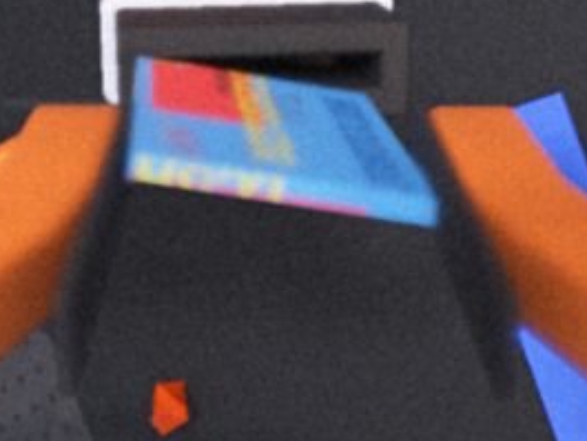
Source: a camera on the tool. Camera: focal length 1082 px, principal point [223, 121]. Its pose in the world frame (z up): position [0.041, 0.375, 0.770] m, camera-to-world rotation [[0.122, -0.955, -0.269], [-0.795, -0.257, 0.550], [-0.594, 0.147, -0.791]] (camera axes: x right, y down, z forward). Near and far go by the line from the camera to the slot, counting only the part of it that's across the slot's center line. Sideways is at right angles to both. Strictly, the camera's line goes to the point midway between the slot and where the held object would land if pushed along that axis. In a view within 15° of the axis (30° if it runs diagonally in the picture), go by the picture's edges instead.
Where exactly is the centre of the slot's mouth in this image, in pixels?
[266, 75]
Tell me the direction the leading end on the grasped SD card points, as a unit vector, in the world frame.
[0.01, 0.65, -0.76]
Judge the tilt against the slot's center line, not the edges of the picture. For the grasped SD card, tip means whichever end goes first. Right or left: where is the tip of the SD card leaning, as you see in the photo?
right
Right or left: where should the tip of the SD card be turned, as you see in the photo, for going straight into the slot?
left
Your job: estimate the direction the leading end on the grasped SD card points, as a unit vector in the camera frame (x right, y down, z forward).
[-0.06, -0.28, 0.96]
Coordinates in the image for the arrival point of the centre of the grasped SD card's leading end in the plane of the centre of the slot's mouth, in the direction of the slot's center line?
[241, 68]
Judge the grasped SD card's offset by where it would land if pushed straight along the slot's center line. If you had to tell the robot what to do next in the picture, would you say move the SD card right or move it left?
I'd say move it right.
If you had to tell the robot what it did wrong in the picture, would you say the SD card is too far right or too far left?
I'd say it's too far left.
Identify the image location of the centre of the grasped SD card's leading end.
[250, 85]
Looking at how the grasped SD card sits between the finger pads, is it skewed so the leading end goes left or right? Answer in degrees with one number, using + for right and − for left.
-5
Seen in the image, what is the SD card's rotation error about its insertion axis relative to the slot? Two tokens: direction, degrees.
clockwise 11
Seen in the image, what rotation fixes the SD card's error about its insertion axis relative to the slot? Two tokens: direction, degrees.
anticlockwise 11
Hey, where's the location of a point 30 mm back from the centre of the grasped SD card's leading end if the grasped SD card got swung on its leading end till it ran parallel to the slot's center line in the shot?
[304, 182]
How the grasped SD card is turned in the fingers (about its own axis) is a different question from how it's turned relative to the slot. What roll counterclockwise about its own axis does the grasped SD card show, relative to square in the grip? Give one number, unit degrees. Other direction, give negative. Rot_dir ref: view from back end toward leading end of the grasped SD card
-11
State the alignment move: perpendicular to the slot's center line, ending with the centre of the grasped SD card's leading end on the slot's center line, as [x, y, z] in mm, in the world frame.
[-0.5, -2.1, -2.0]
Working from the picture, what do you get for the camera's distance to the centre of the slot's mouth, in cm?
12.1 cm
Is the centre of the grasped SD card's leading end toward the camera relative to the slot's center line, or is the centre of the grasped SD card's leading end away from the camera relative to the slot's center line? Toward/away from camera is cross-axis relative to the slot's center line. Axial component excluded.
toward
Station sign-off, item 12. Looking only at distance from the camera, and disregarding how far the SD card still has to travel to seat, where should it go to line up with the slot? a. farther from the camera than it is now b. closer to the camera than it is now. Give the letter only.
a
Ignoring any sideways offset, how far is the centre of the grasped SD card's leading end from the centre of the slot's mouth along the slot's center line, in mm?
7.6 mm
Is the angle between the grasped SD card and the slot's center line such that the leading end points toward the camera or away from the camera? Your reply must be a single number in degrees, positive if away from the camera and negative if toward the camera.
2
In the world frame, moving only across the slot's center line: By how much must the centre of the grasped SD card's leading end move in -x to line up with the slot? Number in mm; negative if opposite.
0.5
